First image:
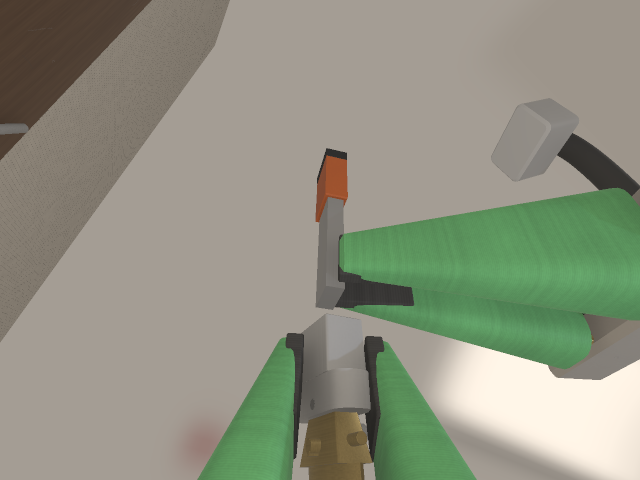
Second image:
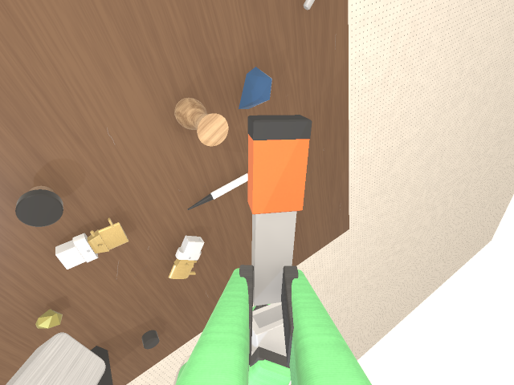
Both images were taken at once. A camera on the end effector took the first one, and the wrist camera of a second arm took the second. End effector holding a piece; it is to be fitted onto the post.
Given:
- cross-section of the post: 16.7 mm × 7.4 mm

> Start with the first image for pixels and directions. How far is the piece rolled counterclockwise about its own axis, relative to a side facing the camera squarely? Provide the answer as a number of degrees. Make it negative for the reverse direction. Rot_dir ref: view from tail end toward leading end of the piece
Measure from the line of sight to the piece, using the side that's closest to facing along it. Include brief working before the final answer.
Across its leading end, its midline runs from [310, 324] to [345, 330]
Square to the camera, that would run from [308, 328] to [348, 327]
So it's rolled about 28° clockwise
Answer: -28
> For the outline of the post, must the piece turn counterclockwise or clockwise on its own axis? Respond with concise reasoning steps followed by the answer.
Across its leading end, its midline runs from [310, 324] to [345, 330]
Matched to the post, that would run from [309, 326] to [347, 329]
So it's rolled about 12° clockwise
Answer: Counterclockwise
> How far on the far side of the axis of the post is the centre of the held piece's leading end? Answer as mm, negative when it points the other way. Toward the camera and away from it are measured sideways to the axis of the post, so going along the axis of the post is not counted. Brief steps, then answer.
The first image: leading end at [328, 327], post at [329, 298]
The second image: leading end at [272, 315], post at [269, 297]
Let g be the gap along the axis, d the offset away from the first image's camera, and s the offset to the right in the first image
s ≈ -0.3 mm
In the first image it looks 10.9 mm out along the axis: 0.86 g + 0.52 d = 10.9
In the second image it looks 1.7 mm across the axis (right is positive): 1.0 d + 0.02 s = 1.7
Solving: g = 11.6 mm, d = 1.7 mm
Answer: +1.7
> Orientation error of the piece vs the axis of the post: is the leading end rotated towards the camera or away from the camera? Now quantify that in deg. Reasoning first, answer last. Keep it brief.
If it were straight, the piece would be seen about 64° from end-on
It's seen about 69° from end-on
Its tail end leans 69 - 64 = 5° away from the camera, so its leading end points towards the camera
Answer: 5° towards
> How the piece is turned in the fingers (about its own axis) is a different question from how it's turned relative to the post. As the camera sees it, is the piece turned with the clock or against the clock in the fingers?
with
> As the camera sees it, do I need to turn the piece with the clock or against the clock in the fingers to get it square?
against
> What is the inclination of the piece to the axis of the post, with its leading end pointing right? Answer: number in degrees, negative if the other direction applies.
-3
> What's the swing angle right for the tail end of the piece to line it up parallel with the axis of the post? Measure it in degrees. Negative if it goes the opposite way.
-3
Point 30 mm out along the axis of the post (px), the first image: [328, 375]
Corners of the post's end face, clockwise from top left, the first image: [325, 285], [344, 288], [333, 309], [315, 307]
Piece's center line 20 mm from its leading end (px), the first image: [330, 384]
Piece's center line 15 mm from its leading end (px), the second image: [274, 337]
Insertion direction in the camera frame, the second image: [0.02, -0.91, -0.41]
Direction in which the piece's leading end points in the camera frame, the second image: [-0.08, -0.93, -0.35]
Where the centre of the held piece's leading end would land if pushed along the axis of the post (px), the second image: [273, 297]
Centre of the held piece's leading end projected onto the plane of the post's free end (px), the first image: [328, 300]
